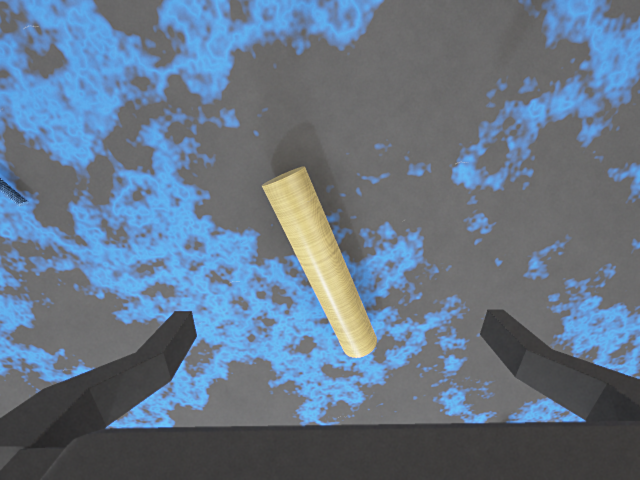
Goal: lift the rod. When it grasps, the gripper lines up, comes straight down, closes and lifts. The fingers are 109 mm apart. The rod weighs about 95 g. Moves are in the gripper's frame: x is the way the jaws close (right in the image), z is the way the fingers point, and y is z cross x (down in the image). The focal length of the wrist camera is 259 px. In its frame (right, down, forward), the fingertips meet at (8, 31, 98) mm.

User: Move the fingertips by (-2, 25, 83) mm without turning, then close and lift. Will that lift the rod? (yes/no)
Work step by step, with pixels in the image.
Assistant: Open fingertips: (248, 272) and (401, 272)
Their height above the table: 23 mm
Way in: clear.
The fingers overlap it by 7 mm from their tips.
They meet a corner or a slope.
That's too steep for friction to hold.
Answer: no
